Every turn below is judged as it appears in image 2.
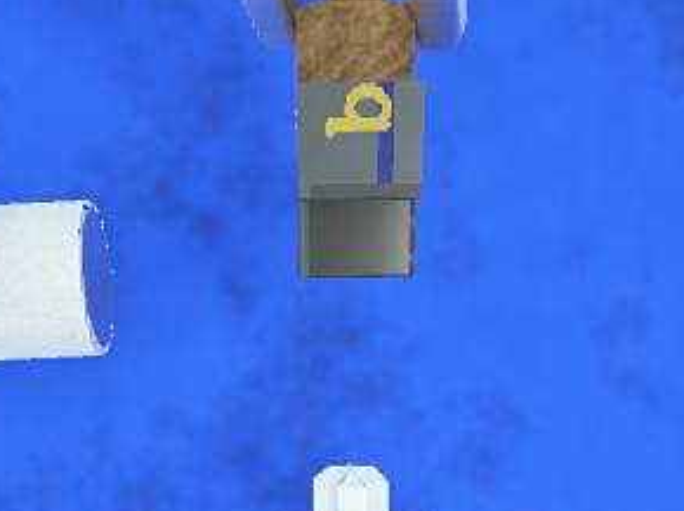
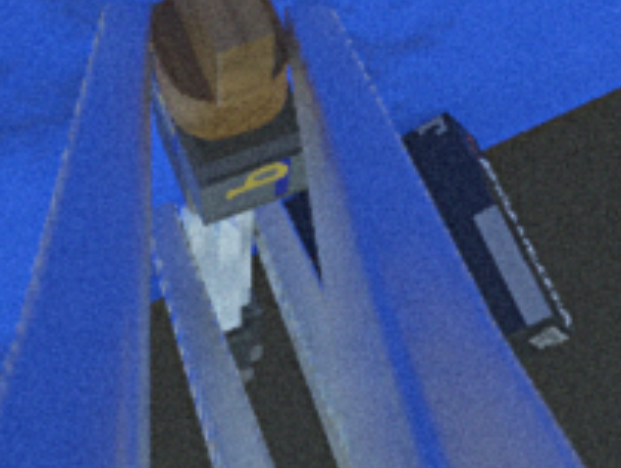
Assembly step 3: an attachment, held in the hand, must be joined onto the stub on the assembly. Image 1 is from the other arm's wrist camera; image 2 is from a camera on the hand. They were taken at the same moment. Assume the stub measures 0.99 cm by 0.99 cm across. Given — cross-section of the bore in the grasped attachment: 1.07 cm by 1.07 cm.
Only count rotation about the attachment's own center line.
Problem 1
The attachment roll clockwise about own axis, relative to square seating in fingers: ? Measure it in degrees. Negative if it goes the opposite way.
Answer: -20
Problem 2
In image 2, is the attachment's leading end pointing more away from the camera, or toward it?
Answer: away
